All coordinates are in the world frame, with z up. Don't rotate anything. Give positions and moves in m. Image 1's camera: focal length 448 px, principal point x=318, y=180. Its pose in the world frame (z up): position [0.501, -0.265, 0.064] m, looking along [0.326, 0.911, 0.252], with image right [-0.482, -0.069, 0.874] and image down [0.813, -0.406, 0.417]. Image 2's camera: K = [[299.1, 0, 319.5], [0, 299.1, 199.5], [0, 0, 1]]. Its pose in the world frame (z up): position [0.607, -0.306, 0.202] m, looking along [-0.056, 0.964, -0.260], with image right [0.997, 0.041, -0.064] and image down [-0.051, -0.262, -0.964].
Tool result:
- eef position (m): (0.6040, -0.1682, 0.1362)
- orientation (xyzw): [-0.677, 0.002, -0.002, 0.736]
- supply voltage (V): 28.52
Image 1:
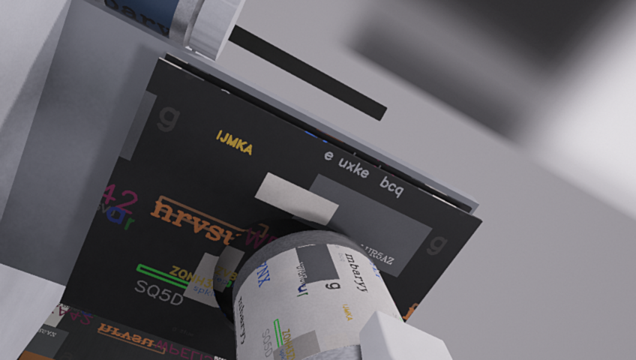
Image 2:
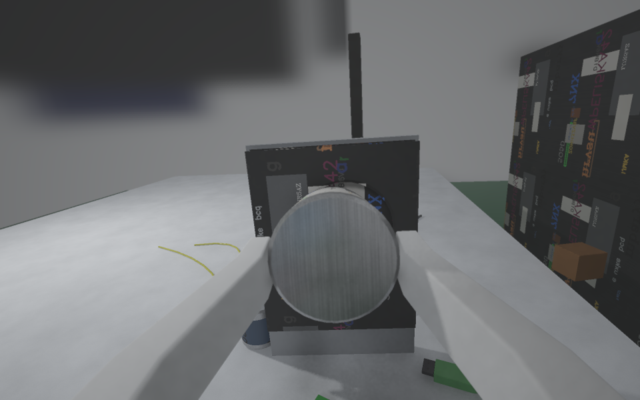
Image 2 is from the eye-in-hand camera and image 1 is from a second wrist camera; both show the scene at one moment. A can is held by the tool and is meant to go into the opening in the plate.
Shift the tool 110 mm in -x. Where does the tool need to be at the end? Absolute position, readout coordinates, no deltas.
(0.4940, -0.1682, 0.1362)

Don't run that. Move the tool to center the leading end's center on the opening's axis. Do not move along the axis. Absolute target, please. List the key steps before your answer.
Now at (0.6040, -0.1682, 0.1362)
Move by (0.0093, 0.0000, -0.0026)
x: 0.6040 + 0.0093 = 0.6133
y: -0.1682 + 0.0000 = -0.1682
z: 0.1362 - 0.0026 = 0.1336
So: (0.6133, -0.1682, 0.1336)

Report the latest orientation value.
[-0.677, 0.002, -0.002, 0.736]
